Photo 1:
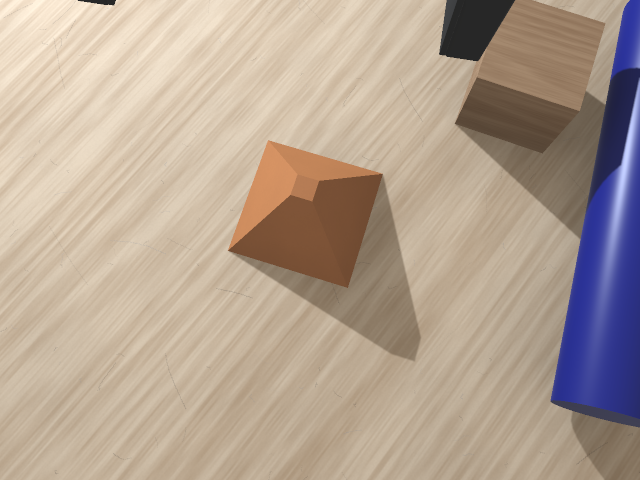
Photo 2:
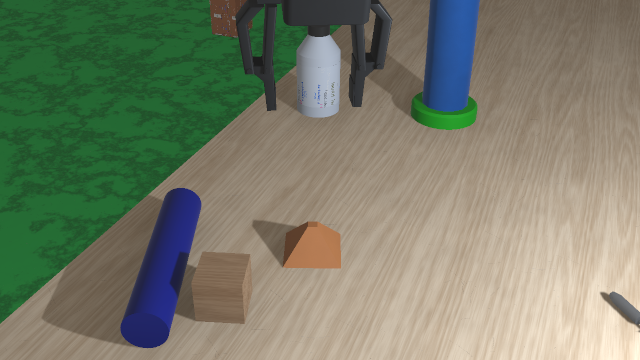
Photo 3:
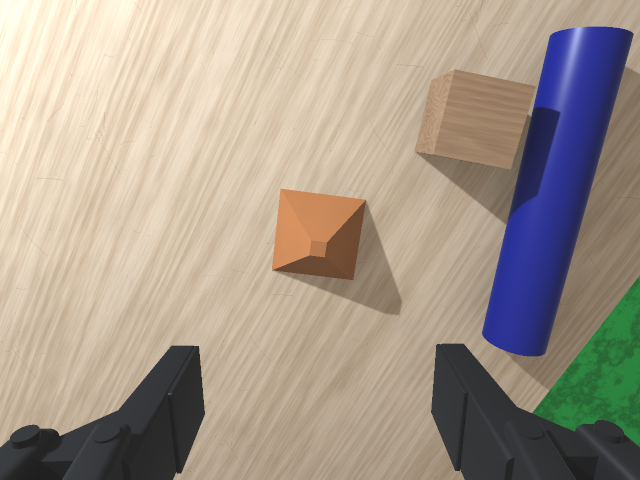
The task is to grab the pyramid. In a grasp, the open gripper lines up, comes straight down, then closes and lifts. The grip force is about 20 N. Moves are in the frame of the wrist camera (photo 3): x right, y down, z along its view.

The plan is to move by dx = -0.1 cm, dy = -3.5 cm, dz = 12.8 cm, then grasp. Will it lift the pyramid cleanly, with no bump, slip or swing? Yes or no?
No
